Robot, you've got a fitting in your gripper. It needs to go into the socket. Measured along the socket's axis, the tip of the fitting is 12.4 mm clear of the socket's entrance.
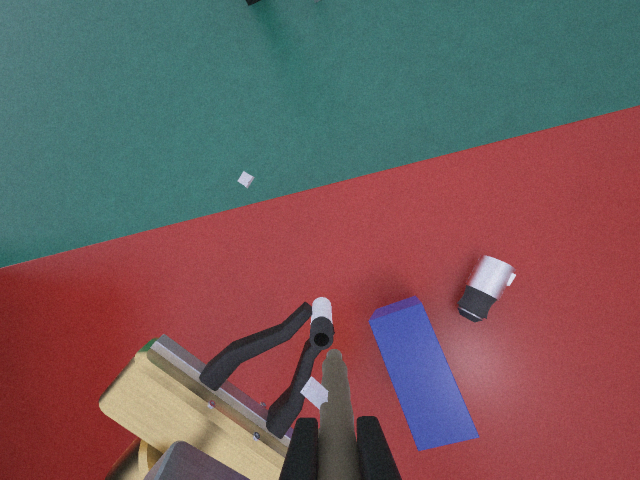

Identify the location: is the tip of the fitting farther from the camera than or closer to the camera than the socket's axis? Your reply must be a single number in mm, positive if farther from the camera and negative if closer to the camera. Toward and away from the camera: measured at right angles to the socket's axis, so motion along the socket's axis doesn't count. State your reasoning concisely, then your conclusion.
Tip at [334, 356], socket at [321, 339]
Gap along the axis ≈ 12.4 mm
Pushed straight in, it lands at [333, 341]
Its miss has a component of 2.4 px farther from the camera
Scale that way ≈ 1.73 px/mm
Offset = 2.4 / 1.73 = 1.4 mm
Answer: 1.4

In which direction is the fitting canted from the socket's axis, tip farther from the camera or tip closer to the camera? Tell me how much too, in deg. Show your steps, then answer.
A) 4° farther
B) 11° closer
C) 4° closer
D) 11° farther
If it were straight, the fitting would be seen about 35° from end-on
It's seen about 24° from end-on
Its back end leans 35 - 24 = 11° closer to the camera, so its tip points farther from the camera
Answer: D

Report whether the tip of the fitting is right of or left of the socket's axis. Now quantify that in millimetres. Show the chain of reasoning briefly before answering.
Tip at [334, 356], socket at [321, 339]
Gap along the axis ≈ 12.4 mm
Pushed straight in, it lands at [333, 341]
Its miss has a component of 11.7 px right
Scale that way ≈ 1.91 px/mm
Offset = 11.7 / 1.91 = 6.1 mm
Answer: 6.1 mm right
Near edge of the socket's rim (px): [321, 332]
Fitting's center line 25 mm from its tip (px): [335, 385]
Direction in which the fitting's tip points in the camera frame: [0.03, -0.02, 1.00]
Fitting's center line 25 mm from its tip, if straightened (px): [336, 395]
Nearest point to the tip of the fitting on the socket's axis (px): [321, 354]
